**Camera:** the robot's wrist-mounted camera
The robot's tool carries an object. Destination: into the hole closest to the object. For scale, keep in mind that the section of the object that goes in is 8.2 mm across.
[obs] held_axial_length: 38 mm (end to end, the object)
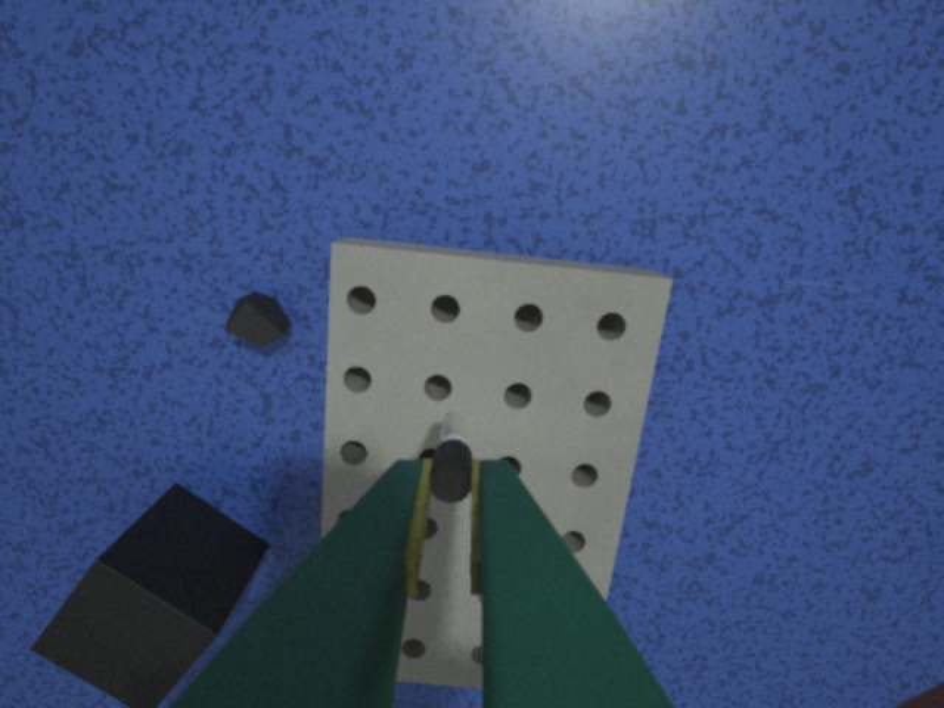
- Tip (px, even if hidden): [456, 422]
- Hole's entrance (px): [437, 387]
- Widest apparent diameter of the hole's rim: 28 px
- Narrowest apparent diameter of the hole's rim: 26 px
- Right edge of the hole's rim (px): [451, 389]
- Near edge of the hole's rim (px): [439, 374]
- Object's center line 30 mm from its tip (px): [452, 469]
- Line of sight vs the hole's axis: 20°
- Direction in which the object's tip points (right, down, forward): [0.01, -0.28, 0.96]
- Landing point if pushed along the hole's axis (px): [458, 395]
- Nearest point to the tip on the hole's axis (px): [432, 414]
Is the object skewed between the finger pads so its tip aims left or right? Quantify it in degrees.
0°
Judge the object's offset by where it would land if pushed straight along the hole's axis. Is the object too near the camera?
No
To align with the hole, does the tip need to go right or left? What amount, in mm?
Left, 7.4 mm
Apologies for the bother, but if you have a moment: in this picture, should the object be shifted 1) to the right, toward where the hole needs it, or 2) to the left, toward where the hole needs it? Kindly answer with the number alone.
2
